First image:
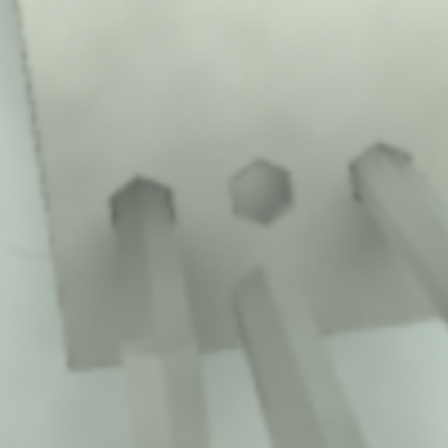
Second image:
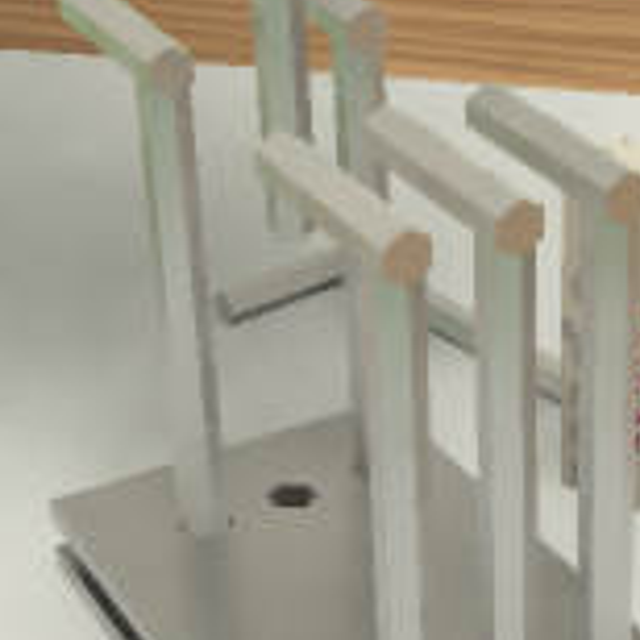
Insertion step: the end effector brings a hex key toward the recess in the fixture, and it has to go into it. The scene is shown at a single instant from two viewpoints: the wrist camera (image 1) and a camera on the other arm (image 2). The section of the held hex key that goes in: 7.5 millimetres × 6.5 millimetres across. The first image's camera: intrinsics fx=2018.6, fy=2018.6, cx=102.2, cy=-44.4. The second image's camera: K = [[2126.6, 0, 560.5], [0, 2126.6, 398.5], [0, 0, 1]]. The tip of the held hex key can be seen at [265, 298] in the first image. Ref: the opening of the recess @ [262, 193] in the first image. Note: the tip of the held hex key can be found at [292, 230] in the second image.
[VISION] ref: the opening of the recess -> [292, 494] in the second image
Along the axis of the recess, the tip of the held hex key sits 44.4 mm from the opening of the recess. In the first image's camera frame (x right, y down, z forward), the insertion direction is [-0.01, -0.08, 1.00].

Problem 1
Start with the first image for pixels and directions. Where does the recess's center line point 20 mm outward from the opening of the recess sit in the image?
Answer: [277, 228]
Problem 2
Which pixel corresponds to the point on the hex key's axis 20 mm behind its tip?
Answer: [284, 352]
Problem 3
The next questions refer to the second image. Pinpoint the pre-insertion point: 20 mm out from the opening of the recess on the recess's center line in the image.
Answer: [284, 383]
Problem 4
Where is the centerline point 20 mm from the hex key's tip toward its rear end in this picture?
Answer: [284, 104]
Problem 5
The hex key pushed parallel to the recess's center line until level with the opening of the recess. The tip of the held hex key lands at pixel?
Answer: [309, 483]
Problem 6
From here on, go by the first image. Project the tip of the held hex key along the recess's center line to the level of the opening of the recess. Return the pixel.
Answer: [234, 209]
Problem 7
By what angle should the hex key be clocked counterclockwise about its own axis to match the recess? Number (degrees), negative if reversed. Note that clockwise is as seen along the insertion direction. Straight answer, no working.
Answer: 0
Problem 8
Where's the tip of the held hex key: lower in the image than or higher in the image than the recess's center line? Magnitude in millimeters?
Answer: 2 mm lower
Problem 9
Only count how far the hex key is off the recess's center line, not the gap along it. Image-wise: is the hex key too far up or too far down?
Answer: Too far down
